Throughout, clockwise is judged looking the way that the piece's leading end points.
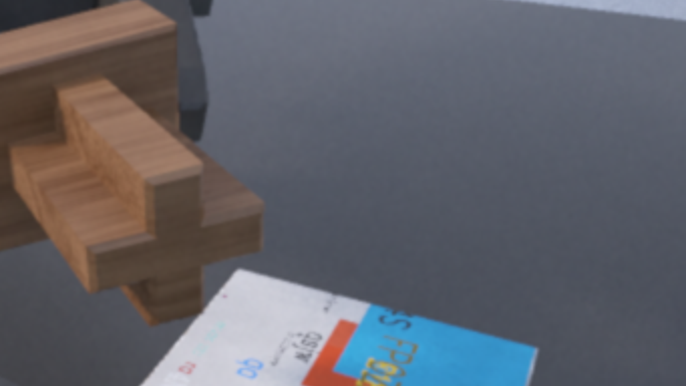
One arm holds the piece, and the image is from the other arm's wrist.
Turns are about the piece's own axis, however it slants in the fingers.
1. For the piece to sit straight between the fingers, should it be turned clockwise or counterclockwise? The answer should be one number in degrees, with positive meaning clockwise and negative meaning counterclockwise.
-8
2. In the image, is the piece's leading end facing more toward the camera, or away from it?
Toward
